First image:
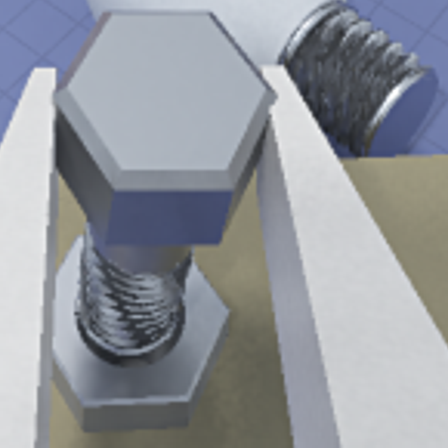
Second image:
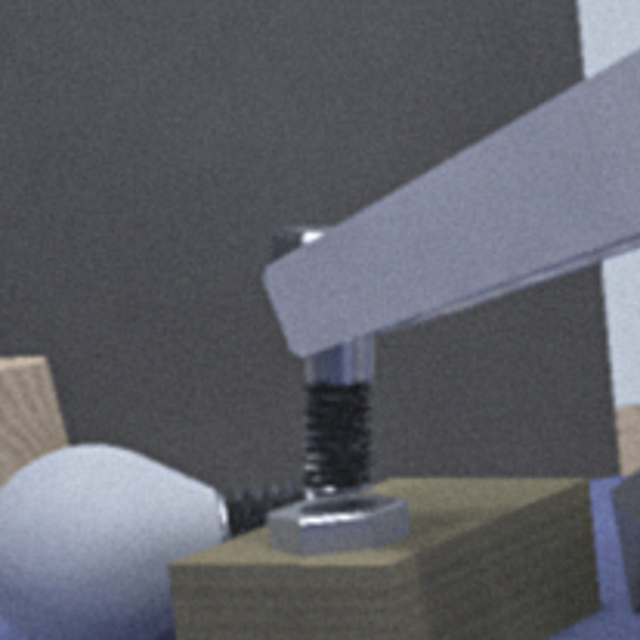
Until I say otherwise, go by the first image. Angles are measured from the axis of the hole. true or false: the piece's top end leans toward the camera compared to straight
true
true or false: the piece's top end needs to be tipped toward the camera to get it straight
false
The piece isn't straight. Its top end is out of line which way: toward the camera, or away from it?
toward
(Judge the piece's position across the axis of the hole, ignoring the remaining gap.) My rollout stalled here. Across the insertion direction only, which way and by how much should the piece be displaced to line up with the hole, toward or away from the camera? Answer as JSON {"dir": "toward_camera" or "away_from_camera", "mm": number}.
{"dir": "away_from_camera", "mm": 0.7}
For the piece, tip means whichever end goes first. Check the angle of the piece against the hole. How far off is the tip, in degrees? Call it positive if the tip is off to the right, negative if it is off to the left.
-4.7°
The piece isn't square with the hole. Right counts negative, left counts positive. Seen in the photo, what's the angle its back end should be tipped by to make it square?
4.7°
